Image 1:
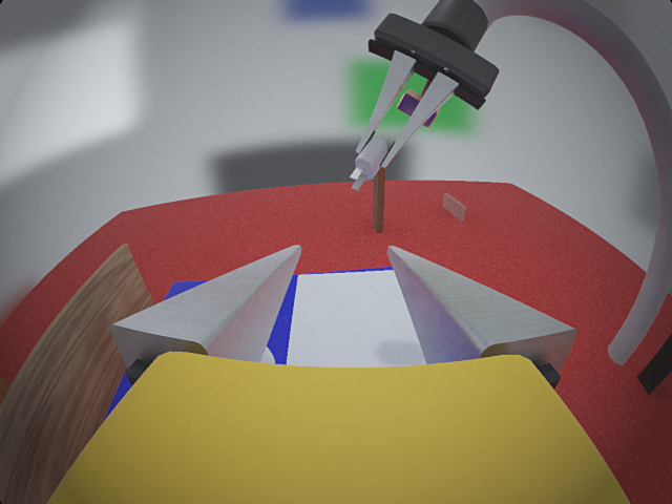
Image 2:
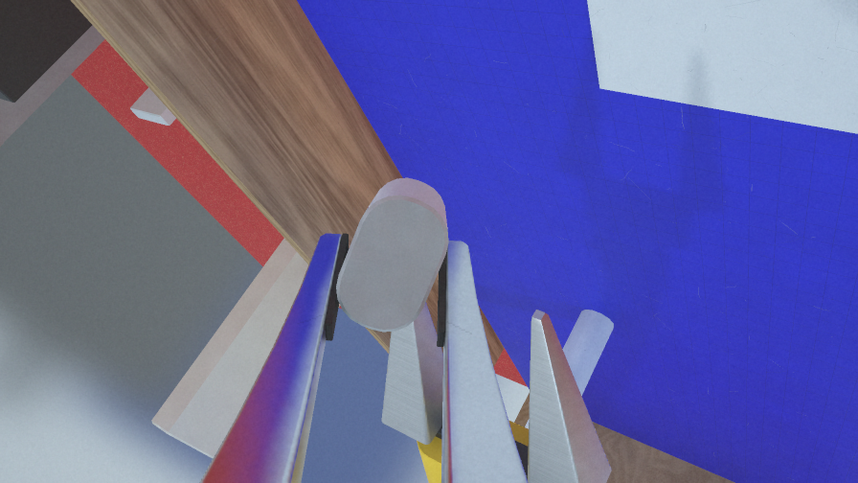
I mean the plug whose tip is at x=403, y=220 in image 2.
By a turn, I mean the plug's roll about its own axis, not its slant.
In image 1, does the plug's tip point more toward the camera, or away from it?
toward

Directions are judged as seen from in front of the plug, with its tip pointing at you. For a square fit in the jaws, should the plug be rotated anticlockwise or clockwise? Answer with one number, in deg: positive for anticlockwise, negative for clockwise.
-19

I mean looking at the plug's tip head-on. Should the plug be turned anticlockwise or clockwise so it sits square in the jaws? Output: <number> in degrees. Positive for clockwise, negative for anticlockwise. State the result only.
19
